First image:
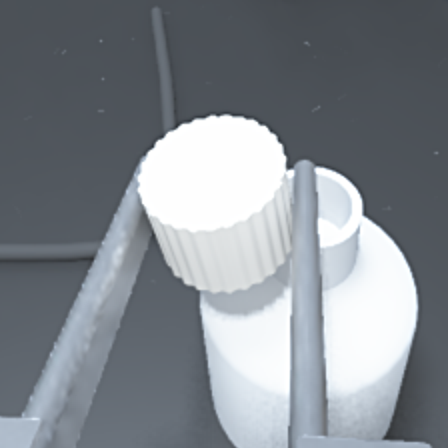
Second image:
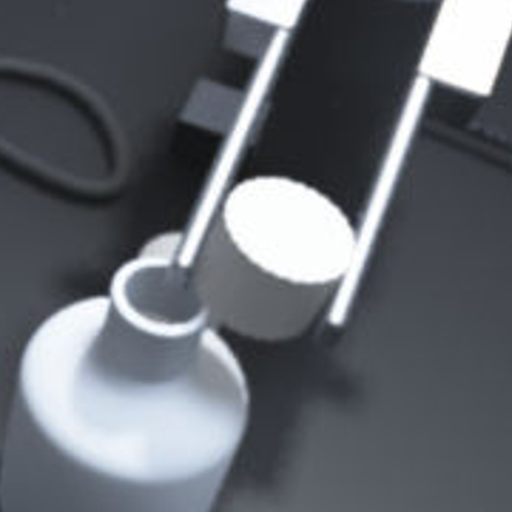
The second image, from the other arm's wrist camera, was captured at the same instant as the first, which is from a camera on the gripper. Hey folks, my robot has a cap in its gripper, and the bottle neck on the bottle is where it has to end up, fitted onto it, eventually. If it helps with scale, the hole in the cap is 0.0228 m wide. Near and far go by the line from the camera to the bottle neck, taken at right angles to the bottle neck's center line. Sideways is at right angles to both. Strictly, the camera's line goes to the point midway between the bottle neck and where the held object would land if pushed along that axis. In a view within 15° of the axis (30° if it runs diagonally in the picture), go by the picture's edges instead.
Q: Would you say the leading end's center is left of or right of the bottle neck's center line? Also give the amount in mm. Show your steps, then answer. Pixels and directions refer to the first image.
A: Leading end at (228, 231), bottle neck at (312, 203)
Gap along the axis ≈ 1.9 mm
Pushed straight on, it lands at (229, 237)
Its miss has a component of 83.1 px left
Scale that way ≈ 4.69 px/mm
Offset = 83.1 / 4.69 = 17.7 mm
So: Left, 17.7 mm

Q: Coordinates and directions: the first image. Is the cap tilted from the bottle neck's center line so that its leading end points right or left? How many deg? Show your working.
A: Leading end at (228, 231)
10 mm back along its center line: (220, 200)
If it were straight, that would be at (226, 200)
The difference has a component of 6.2 px left
At about 5.07 px/mm, that's 6.2 / 5.07 = 1.2 mm
Its rear end leans asin(1.2 / 10) = 7° that way, so its leading end points right
So: Right, 7°

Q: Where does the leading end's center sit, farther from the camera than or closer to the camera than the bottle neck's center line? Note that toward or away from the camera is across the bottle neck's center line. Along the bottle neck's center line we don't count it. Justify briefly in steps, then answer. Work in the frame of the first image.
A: The first image: leading end at (228, 231), bottle neck at (312, 203)
The second image: leading end at (254, 288), bottle neck at (163, 294)
Let g be the gap along the axis, d the offset away from the first image's camera, and s the offset to the right in the first image
s ≈ -17.7 mm
In the first image it looks -6.9 mm out along the axis: 0.63 g + 0.77 d + 0.08 s = -6.9
In the second image it looks 6.9 mm out along the axis: 0.69 g - 0.72 d + 0.04 s = 6.9
Solving: g = 1.9 mm, d = -8.7 mm
So: Closer

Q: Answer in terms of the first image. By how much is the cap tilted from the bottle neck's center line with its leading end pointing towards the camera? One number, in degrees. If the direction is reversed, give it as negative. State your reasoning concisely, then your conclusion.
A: If it were straight, the cap would be seen about 37° from end-on
It's seen about 37° from end-on
Its rear end leans 37 - 37 = 0°
So: 0
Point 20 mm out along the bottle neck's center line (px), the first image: (315, 139)
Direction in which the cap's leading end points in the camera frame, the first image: [0.15, 0.77, 0.62]
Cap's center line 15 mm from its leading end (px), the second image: (281, 243)
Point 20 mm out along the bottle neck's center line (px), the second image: (183, 229)
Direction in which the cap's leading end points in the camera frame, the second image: [-0.22, 0.61, 0.76]
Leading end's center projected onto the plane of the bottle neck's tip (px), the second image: (251, 294)

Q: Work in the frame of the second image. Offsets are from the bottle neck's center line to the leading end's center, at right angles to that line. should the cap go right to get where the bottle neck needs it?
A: no

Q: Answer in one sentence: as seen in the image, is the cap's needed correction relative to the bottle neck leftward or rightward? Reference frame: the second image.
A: Its needed correction is leftward.
